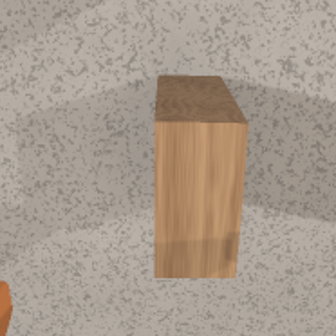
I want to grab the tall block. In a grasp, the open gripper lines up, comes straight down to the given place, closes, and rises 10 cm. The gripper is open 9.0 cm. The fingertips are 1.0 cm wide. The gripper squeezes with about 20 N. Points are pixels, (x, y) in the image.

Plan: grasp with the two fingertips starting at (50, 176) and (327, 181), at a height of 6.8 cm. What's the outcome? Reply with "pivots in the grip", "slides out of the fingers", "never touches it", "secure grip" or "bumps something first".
secure grip
